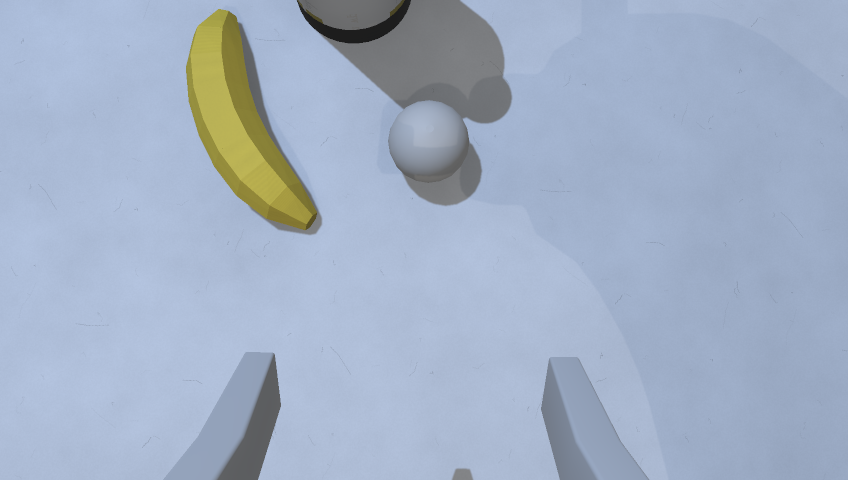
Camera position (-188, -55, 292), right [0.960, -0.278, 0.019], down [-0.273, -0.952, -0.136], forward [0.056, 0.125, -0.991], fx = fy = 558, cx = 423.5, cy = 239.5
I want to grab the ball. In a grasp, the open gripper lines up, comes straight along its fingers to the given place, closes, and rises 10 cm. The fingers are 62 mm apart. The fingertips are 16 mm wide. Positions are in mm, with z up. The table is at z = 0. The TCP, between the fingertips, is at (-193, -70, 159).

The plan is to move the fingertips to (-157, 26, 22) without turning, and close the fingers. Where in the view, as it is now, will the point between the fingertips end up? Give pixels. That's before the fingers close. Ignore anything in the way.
(429, 141)

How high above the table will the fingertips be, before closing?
22 mm

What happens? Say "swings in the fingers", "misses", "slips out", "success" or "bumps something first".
success

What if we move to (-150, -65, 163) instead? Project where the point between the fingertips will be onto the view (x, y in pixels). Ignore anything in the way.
(583, 311)

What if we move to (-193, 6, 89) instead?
(356, 161)

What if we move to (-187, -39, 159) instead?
(402, 250)

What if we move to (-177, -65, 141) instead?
(465, 341)
